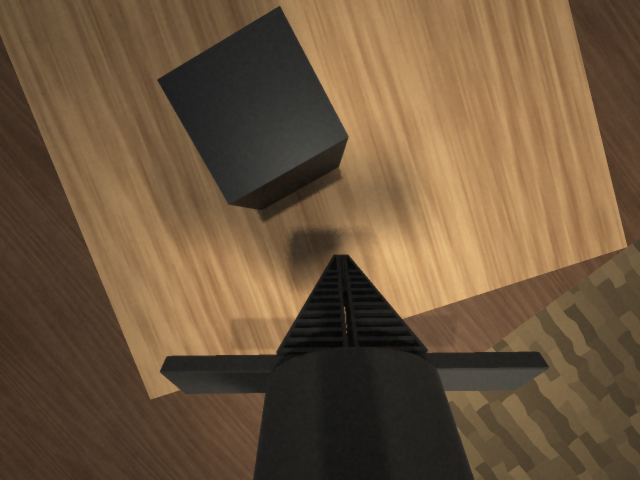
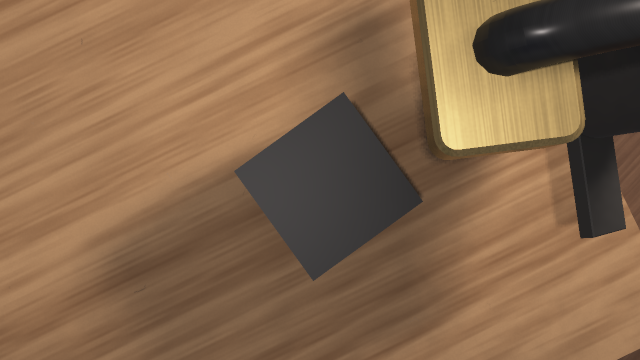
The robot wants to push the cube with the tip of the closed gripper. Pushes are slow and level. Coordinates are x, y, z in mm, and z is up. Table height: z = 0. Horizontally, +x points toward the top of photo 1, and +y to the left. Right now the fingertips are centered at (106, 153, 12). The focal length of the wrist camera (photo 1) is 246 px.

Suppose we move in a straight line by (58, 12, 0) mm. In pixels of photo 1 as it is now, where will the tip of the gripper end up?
(318, 155)

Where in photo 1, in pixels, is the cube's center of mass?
(268, 133)

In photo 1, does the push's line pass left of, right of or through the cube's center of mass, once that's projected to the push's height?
Right of it

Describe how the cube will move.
It slides, and turns counterclockwise by about 20° (seen from above).
